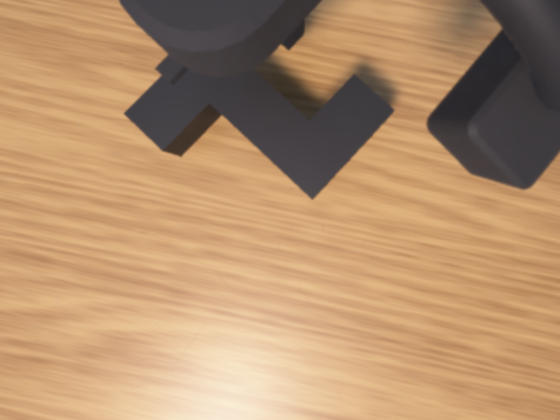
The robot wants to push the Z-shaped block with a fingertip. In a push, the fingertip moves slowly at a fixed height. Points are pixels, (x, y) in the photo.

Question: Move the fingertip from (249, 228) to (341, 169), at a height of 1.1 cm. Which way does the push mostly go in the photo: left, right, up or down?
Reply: right

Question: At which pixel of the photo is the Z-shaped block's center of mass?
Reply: (263, 117)

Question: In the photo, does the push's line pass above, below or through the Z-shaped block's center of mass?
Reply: Below it

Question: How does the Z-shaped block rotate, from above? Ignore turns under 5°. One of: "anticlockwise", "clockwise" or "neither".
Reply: anticlockwise
